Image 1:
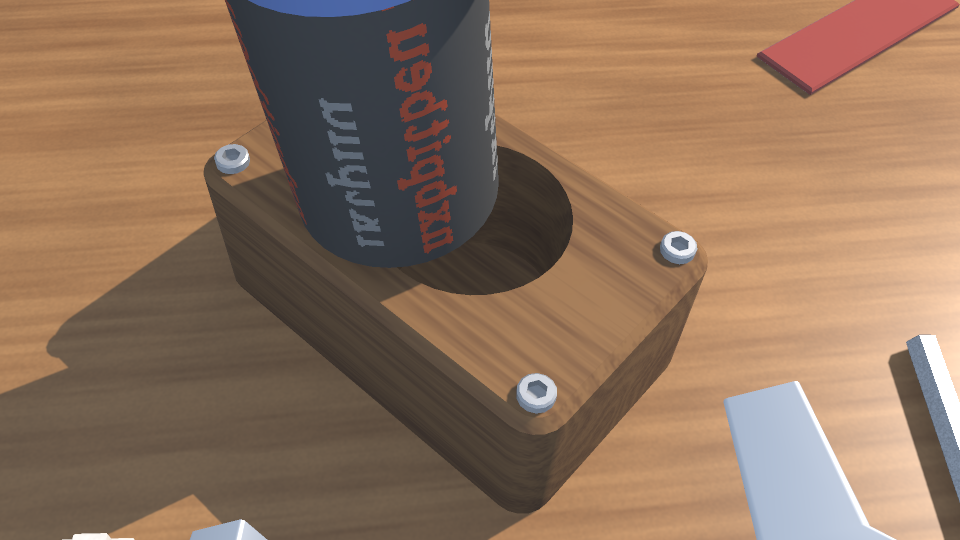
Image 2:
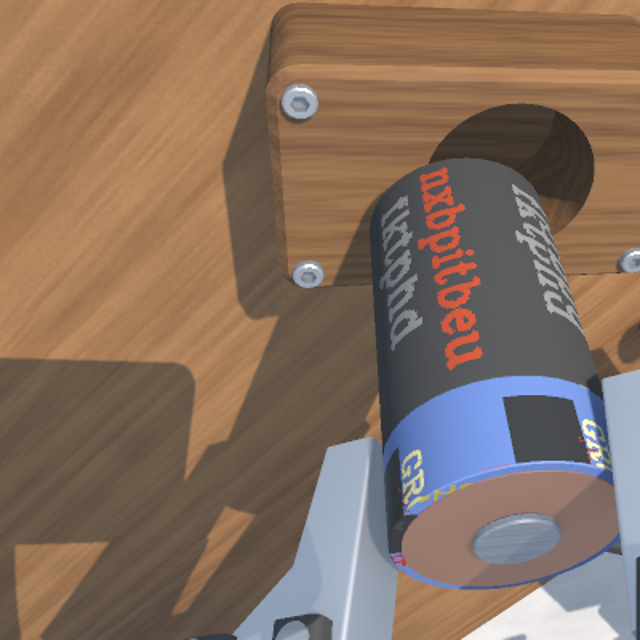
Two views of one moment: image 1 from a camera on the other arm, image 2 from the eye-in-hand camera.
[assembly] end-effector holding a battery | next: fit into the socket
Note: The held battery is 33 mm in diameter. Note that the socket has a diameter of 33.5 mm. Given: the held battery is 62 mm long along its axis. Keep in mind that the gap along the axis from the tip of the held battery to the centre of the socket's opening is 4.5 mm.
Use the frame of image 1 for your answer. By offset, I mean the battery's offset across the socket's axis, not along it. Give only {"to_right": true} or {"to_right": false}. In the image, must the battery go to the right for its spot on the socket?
{"to_right": true}
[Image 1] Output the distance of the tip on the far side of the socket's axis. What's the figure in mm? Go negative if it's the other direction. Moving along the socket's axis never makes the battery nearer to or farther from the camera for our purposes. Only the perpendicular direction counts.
2.1
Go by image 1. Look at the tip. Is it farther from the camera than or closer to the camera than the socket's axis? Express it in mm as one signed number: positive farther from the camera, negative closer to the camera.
2.1
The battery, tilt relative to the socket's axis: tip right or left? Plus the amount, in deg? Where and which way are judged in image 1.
Right, 5.0°
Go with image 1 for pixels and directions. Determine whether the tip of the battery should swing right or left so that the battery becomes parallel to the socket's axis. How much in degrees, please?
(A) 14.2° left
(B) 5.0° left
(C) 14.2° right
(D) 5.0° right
B
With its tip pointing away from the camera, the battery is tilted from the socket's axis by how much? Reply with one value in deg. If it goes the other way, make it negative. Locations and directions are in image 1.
2.3
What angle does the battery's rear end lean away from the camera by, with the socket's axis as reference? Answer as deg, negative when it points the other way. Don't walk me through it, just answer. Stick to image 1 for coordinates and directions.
-2.3
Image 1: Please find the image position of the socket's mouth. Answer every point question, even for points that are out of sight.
[473, 213]
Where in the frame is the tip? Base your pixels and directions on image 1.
[398, 186]
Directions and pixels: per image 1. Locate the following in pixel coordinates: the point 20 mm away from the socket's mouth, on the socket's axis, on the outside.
[476, 125]
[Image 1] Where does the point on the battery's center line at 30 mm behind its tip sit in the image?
[370, 44]
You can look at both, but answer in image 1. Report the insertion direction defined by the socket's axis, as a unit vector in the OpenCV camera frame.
[-0.03, 0.60, 0.80]
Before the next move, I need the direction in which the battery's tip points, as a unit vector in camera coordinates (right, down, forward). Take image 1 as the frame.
[0.05, 0.57, 0.82]
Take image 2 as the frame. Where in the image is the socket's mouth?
[510, 183]
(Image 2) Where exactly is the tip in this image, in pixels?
[457, 228]
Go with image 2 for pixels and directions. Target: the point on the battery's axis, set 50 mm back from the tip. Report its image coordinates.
[502, 460]
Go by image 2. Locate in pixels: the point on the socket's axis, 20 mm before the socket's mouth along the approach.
[536, 246]
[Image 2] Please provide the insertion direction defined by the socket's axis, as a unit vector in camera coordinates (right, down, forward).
[-0.21, -0.60, 0.77]
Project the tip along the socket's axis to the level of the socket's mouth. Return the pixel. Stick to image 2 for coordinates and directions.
[454, 214]
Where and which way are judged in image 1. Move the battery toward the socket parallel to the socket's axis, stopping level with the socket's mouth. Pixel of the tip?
[399, 204]
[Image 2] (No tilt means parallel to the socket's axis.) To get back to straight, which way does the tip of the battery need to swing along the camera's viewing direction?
Away from the camera
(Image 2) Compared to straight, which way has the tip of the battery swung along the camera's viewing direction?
Toward the camera
